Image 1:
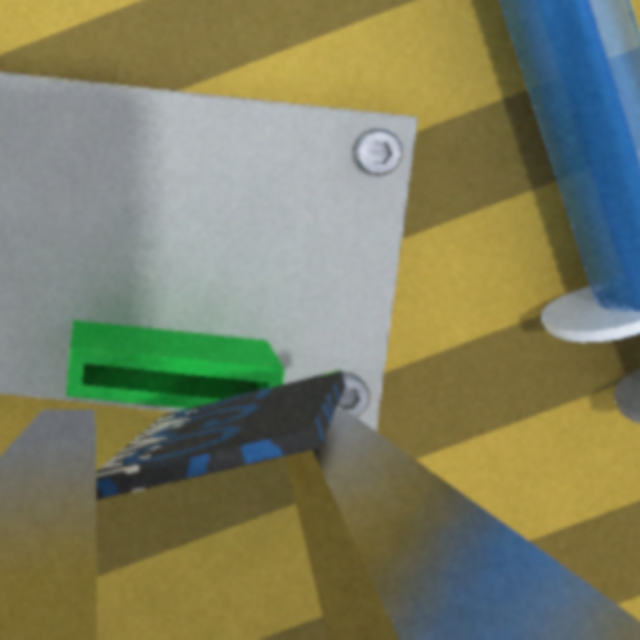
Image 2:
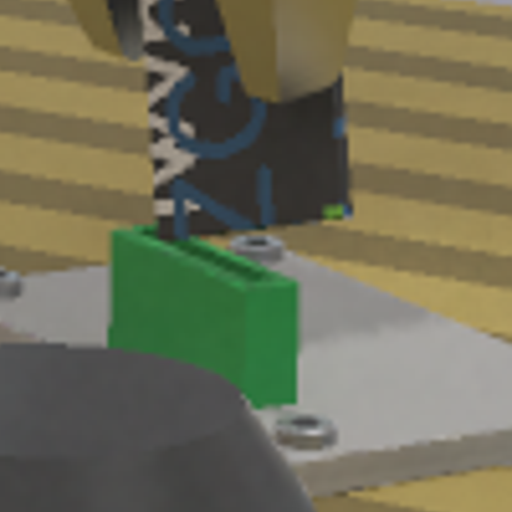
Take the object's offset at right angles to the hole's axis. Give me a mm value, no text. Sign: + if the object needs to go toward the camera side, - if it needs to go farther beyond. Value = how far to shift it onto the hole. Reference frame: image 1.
3.7
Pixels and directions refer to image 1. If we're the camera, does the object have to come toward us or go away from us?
toward us
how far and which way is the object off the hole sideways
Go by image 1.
8.8 mm right
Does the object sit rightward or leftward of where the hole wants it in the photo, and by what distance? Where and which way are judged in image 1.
Rightward, 8.8 mm
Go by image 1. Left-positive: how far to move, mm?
8.8 mm
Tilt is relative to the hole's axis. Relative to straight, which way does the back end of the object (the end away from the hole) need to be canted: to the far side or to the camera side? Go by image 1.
Far side
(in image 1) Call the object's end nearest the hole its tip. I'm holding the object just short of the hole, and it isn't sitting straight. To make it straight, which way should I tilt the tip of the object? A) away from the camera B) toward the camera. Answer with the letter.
B
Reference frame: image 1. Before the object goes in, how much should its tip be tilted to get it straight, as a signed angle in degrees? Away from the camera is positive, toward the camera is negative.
-14°
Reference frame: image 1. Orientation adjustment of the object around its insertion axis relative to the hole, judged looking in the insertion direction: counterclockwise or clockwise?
clockwise
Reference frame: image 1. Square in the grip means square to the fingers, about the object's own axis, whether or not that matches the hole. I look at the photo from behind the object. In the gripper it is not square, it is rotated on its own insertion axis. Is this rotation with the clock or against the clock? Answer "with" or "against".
against
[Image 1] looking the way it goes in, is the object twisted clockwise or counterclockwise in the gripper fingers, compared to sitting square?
counterclockwise
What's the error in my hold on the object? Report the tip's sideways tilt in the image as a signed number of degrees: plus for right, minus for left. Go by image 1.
15°
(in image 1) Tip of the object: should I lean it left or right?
Left.
